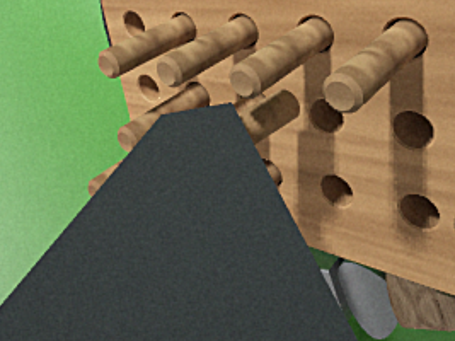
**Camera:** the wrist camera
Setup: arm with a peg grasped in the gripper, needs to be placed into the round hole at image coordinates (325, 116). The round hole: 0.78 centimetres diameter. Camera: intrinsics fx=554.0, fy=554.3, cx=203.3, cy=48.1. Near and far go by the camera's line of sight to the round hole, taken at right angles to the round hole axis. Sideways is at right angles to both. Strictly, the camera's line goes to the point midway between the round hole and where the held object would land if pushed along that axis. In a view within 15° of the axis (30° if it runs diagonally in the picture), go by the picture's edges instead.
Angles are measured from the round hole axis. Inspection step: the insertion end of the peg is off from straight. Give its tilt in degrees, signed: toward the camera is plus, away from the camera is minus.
4.5°
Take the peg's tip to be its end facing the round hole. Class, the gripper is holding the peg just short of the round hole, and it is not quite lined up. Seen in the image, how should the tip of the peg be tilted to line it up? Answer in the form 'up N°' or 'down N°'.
up 5.0°
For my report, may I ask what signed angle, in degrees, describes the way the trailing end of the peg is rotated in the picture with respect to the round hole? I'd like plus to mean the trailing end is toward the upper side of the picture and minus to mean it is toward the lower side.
+5.0°
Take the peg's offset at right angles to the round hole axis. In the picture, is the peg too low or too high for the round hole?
It's too high in the picture.
